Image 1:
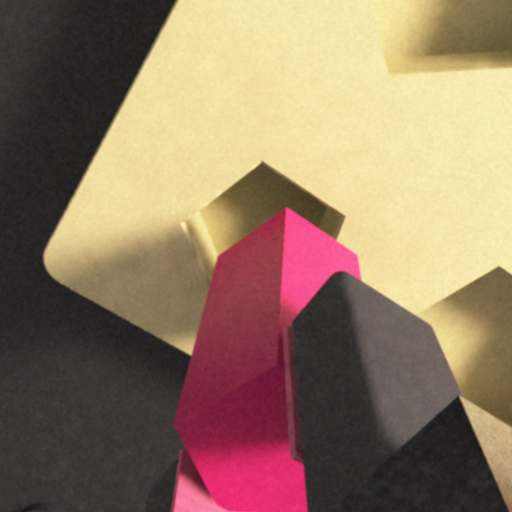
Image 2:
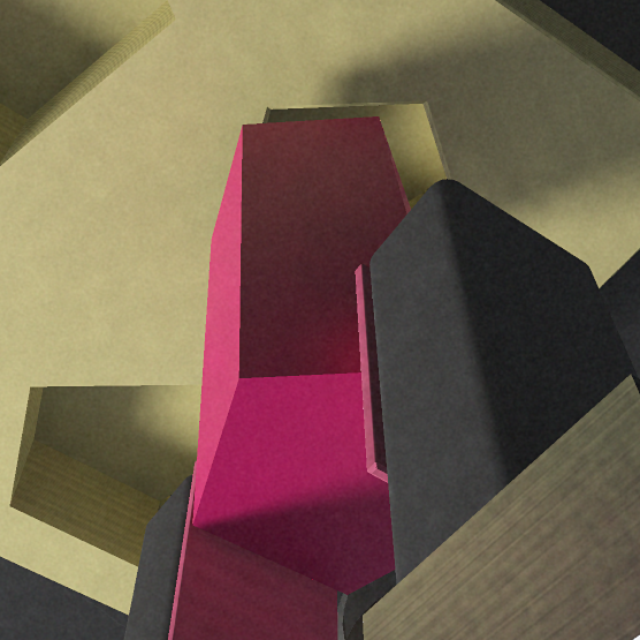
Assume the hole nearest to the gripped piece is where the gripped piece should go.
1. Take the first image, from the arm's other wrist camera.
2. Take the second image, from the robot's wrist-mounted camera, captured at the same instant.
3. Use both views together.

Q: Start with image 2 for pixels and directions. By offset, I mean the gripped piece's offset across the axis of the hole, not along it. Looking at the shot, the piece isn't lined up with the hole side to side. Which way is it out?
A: Left

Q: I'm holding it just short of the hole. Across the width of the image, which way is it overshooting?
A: To the left.

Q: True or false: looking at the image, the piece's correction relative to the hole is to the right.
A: True

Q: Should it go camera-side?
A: No.

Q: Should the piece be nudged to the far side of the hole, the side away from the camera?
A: Yes

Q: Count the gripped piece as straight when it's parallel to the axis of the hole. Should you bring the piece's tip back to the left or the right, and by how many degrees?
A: The right, 3°
